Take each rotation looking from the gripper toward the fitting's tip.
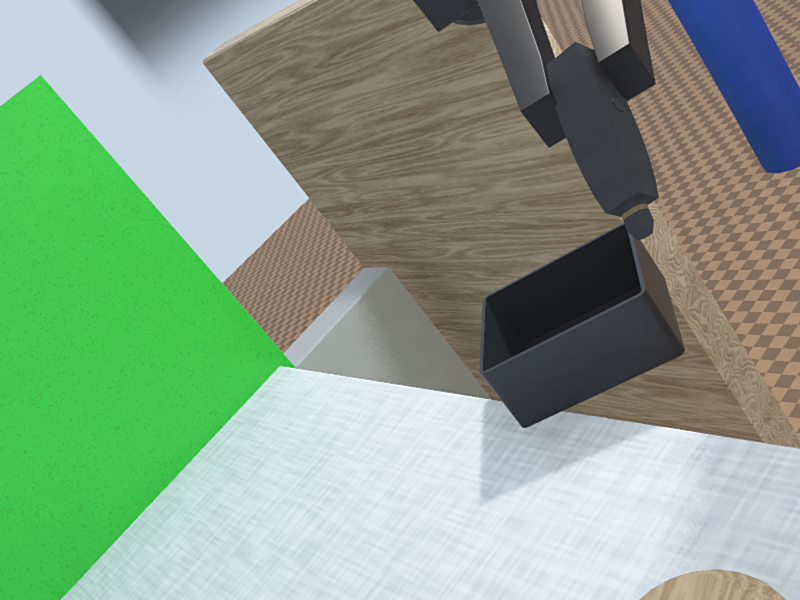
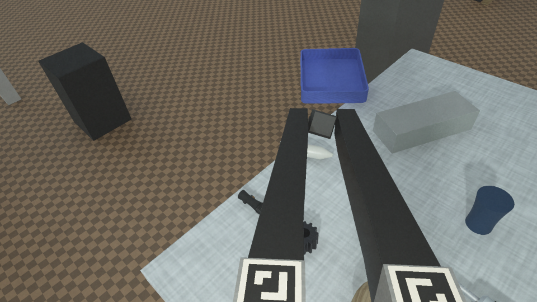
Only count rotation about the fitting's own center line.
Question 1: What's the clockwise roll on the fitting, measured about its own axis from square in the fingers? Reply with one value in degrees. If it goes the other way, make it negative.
+15
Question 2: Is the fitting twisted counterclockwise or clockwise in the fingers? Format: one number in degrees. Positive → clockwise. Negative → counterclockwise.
+15
